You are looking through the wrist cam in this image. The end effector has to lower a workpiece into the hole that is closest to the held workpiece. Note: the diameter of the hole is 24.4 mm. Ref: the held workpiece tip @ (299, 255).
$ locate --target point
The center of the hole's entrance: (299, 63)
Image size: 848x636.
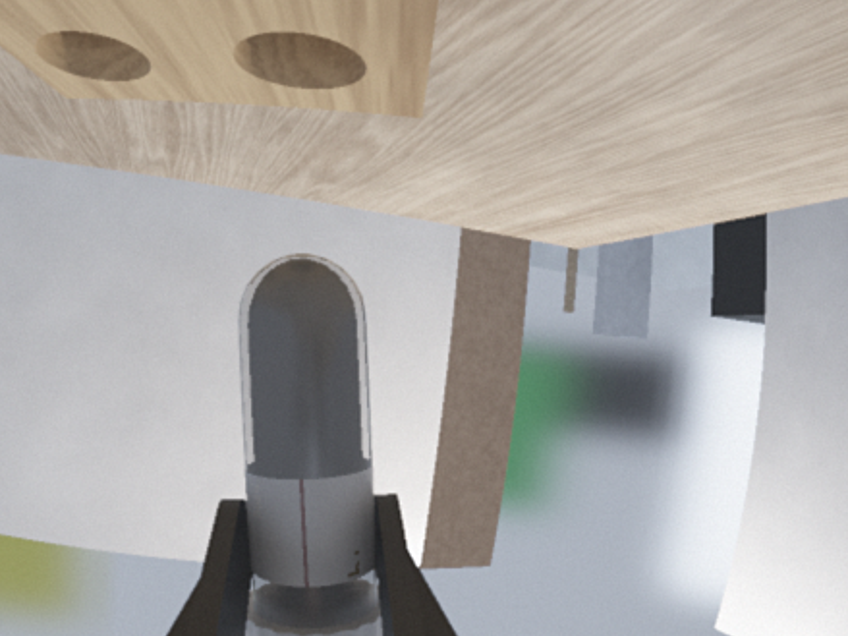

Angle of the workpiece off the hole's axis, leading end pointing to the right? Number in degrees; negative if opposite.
-9
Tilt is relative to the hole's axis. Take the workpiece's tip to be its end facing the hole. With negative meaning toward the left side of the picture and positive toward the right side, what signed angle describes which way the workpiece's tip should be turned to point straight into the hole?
+9°
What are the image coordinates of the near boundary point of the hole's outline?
(302, 32)
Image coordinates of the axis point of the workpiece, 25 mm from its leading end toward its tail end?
(305, 404)
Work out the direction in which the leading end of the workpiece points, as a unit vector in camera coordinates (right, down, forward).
[-0.04, -0.99, 0.12]
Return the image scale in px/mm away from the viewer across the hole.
2.3
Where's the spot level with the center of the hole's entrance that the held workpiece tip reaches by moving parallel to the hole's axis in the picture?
(323, 65)
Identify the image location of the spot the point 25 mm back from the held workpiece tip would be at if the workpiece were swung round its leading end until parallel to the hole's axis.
(281, 403)
